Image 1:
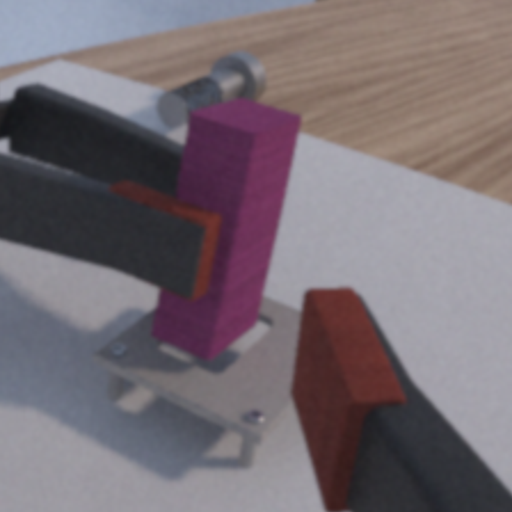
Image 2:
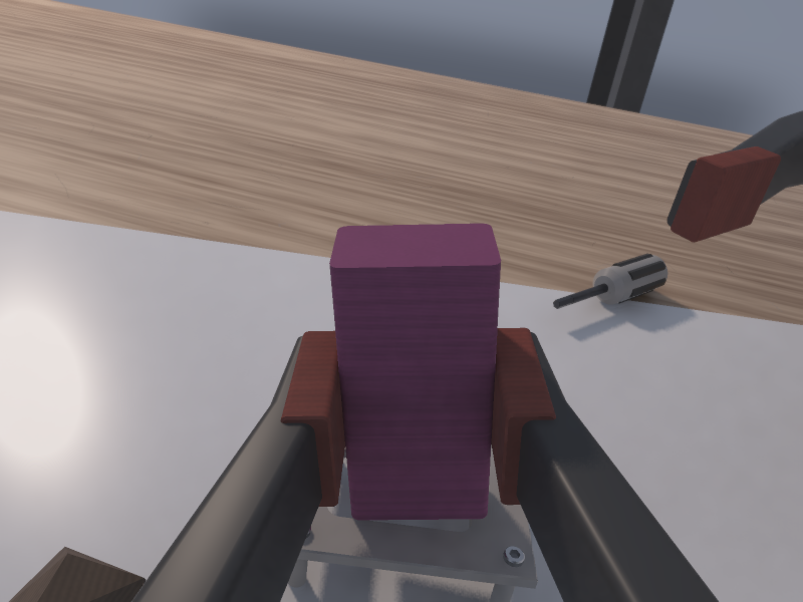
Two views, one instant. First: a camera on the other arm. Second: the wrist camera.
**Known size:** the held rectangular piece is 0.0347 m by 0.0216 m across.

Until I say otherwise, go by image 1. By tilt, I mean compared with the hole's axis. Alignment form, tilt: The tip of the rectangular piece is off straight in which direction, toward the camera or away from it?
The tip is off straight by 8° toward the camera.

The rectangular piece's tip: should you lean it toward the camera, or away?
away

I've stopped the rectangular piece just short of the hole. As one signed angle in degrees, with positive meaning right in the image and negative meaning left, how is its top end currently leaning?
4°

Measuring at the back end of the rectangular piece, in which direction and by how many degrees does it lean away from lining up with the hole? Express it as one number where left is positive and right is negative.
-4°

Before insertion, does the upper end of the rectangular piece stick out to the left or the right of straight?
right

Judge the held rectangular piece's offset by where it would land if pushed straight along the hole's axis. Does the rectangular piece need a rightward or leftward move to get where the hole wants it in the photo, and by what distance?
Rightward, 3.9 mm

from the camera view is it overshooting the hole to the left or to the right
to the left

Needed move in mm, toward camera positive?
-3.0 mm

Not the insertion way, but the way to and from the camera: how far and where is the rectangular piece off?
3.0 mm too close to the camera

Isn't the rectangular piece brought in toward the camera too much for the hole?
Yes

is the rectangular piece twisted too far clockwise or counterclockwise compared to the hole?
counterclockwise

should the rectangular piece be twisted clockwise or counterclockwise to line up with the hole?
clockwise
